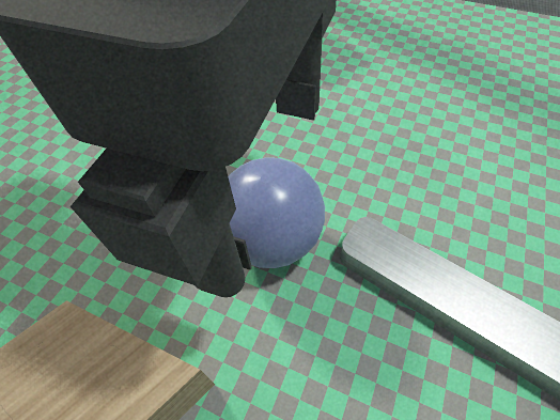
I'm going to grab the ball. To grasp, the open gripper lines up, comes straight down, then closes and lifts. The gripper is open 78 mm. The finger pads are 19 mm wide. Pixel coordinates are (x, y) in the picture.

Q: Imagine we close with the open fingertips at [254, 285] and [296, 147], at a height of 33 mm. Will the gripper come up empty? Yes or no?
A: No
